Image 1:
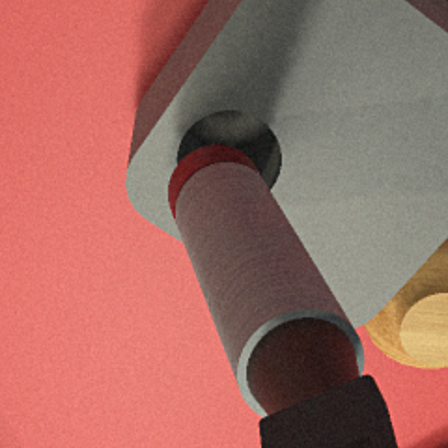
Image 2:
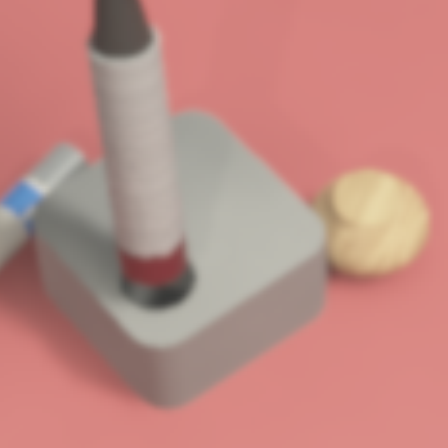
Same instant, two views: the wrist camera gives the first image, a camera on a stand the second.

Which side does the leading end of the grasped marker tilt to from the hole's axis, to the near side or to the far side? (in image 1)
far side

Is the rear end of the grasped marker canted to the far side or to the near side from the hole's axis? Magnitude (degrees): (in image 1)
near side, 5°

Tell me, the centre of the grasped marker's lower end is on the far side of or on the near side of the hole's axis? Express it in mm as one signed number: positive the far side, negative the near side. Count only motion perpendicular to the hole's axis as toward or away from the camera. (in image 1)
1.0

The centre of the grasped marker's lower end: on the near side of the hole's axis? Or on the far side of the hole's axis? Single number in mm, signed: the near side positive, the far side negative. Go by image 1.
-1.0

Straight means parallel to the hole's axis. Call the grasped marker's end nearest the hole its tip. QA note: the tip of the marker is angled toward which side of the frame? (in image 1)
Left

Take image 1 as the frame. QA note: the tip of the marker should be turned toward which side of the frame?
Right

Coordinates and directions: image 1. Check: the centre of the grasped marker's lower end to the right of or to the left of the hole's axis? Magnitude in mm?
left, 3.1 mm

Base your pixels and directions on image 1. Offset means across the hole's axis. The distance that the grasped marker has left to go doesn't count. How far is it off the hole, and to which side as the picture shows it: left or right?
3.1 mm to the left
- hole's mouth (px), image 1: (229, 161)
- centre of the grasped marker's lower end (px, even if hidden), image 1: (213, 189)
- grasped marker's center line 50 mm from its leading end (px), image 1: (264, 292)
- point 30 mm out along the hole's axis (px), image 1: (229, 227)
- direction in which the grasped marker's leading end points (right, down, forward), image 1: [-0.13, -0.53, 0.84]
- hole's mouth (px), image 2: (157, 279)
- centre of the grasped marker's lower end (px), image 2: (154, 264)
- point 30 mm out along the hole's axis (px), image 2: (149, 213)
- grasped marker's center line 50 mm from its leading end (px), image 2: (134, 122)
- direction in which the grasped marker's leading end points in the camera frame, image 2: [0.13, 0.77, 0.62]
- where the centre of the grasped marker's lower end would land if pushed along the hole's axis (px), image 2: (157, 288)
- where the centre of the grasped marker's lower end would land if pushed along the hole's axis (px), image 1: (214, 166)

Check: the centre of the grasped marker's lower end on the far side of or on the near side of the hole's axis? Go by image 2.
near side

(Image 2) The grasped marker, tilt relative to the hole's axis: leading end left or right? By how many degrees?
right, 1°
